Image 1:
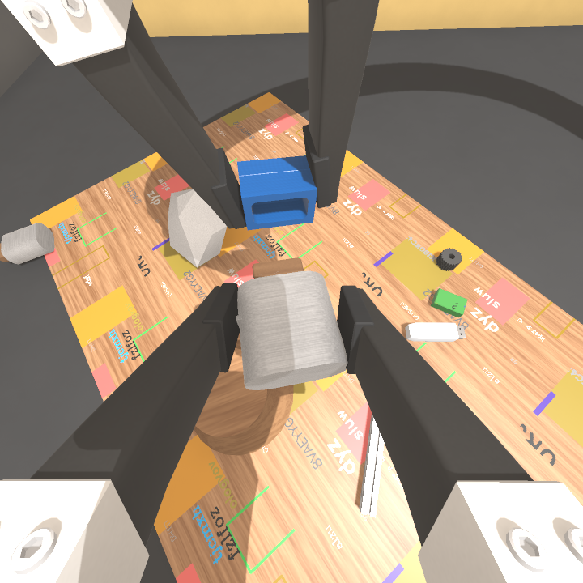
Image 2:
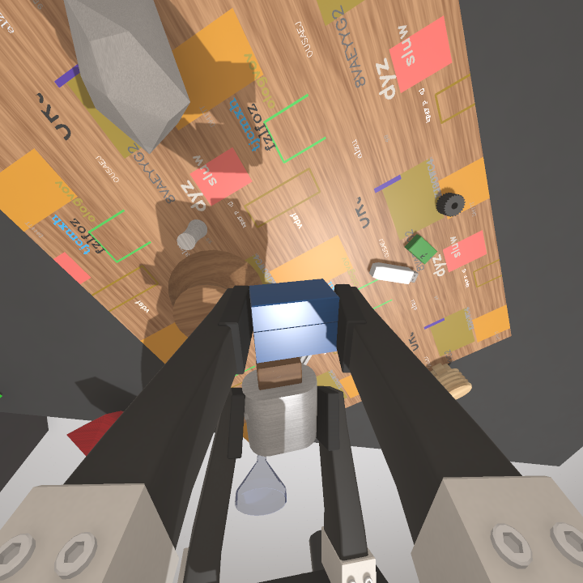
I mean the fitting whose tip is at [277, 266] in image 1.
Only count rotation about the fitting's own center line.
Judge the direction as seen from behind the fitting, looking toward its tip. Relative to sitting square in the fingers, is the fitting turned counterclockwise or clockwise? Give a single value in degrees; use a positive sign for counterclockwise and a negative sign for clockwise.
0.2

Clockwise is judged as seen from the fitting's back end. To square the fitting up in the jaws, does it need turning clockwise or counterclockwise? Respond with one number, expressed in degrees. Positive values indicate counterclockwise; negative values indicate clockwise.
-0.2
